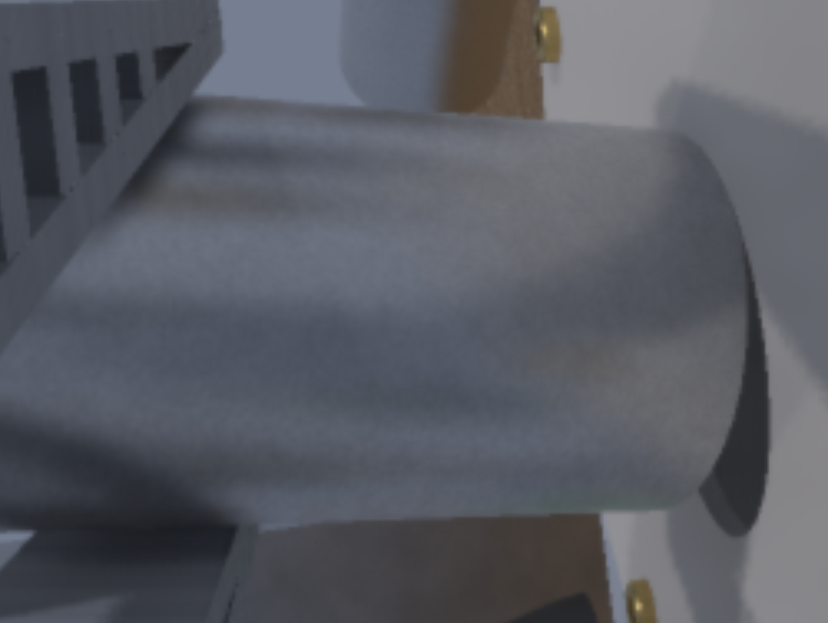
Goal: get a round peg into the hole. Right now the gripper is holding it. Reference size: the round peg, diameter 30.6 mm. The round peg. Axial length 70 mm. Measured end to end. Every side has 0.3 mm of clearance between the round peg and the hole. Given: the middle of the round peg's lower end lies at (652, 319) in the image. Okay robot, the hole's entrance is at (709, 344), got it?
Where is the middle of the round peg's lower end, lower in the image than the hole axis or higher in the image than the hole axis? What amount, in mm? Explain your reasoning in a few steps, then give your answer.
Tip at (652, 319), hole at (709, 344)
Gap along the axis ≈ 4.3 mm
Pushed straight in, it lands at (704, 312)
Its miss has a component of 32.3 px toward the top of the picture
Scale that way ≈ 12.39 px/mm
Offset = 32.3 / 12.39 = 2.6 mm
Final answer: Higher, 2.6 mm
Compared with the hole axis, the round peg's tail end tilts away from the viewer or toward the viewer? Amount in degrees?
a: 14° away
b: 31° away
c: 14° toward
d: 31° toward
c
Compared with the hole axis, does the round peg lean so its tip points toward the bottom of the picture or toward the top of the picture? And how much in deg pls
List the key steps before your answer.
Tip at (652, 319)
30 mm back along its center line: (285, 311)
If it were straight, that would be at (271, 367)
The difference has a component of 51.7 px toward the top of the picture
At about 13.45 px/mm, that's 51.7 / 13.45 = 3.8 mm
Its tail end leans asin(3.8 / 30) = 7° that way, so its tip points toward the bottom of the picture
Final answer: Down, 7°
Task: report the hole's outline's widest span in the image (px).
387 px
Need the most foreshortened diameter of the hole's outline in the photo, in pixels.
100 px
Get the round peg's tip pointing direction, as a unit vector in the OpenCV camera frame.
[0.87, 0.04, 0.49]
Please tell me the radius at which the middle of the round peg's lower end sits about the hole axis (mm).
2.6 mm
